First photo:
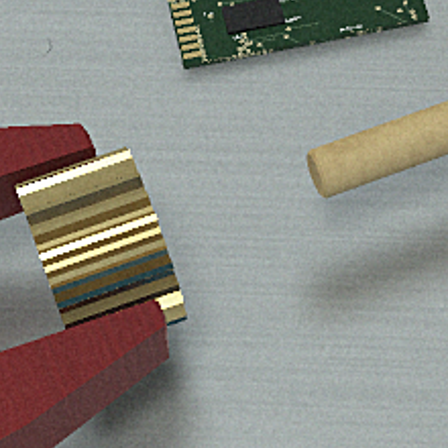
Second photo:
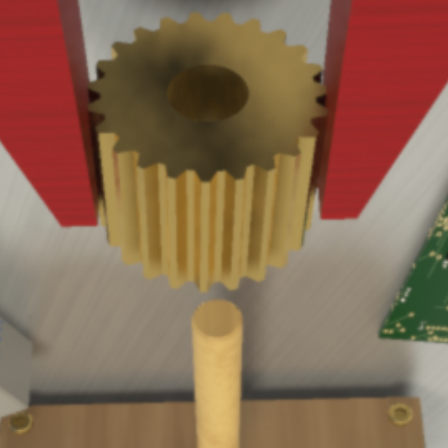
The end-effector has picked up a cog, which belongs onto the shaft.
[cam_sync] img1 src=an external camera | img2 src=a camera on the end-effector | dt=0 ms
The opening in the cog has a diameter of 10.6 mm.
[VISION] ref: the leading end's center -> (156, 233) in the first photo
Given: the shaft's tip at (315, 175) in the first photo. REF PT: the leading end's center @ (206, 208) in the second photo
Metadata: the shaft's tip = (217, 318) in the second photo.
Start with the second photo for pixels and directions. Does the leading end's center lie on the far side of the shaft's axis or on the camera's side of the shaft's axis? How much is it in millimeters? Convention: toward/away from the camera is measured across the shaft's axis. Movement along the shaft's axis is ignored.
Camera's side, 2.7 mm

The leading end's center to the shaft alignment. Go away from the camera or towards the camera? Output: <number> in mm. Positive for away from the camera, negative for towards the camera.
2.7

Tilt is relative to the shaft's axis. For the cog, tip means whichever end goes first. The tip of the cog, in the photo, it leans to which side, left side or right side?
left

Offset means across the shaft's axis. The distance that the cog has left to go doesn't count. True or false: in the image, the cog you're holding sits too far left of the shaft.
True

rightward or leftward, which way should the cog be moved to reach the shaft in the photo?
rightward

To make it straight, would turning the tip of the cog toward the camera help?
No

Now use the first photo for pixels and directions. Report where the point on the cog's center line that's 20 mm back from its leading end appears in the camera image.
(46, 271)

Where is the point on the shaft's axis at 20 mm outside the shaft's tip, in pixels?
(209, 213)

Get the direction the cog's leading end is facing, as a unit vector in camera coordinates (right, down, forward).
[0.94, -0.33, 0.09]

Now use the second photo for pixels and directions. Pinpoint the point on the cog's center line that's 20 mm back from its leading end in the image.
(208, 93)

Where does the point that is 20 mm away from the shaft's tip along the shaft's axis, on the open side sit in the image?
(216, 241)

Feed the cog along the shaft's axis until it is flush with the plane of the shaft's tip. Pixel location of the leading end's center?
(208, 331)

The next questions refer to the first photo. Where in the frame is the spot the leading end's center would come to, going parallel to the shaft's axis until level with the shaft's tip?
(318, 174)

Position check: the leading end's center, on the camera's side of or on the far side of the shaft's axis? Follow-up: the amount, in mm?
Camera's side, 3.1 mm

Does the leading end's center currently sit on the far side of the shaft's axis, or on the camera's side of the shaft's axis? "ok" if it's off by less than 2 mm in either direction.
Camera's side

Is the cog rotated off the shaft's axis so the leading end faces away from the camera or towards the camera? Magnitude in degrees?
Towards, 3.0°
